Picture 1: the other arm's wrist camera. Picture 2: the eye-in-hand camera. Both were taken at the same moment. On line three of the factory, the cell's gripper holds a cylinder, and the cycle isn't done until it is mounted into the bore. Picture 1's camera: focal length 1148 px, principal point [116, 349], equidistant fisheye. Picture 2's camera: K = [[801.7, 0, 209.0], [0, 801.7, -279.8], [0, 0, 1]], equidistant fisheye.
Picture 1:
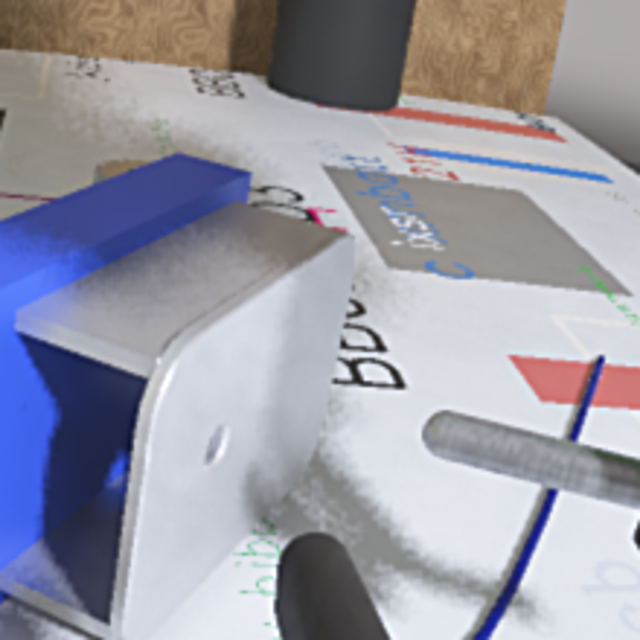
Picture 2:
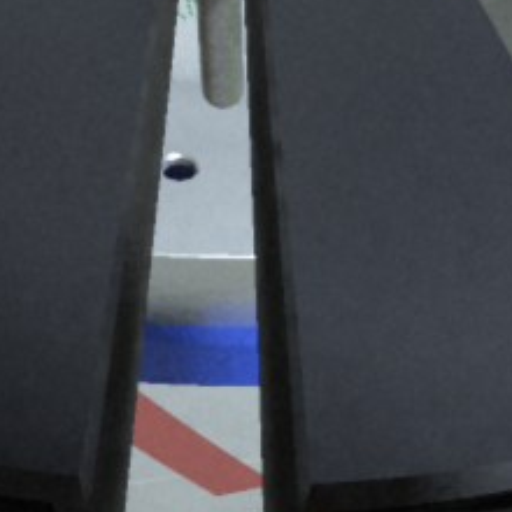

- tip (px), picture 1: [423, 428]
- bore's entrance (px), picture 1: [217, 446]
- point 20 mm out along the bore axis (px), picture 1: [336, 491]
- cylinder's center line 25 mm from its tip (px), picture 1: [604, 475]
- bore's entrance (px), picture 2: [179, 167]
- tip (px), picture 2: [223, 103]
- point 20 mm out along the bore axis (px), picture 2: [179, 89]
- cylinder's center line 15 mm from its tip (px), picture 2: [220, 28]
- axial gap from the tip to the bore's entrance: 32 mm
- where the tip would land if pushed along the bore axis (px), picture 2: [217, 235]
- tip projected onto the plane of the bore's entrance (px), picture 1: [212, 355]
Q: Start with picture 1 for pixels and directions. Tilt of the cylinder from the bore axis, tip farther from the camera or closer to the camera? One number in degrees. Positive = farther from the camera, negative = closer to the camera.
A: -2
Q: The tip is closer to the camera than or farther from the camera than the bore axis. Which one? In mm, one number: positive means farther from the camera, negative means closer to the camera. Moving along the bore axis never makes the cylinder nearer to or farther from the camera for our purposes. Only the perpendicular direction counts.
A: -15
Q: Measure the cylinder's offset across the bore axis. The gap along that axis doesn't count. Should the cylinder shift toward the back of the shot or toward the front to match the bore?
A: Toward the back
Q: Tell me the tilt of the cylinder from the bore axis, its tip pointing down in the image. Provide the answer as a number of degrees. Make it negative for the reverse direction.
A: +5
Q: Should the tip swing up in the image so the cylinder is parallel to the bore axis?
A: yes
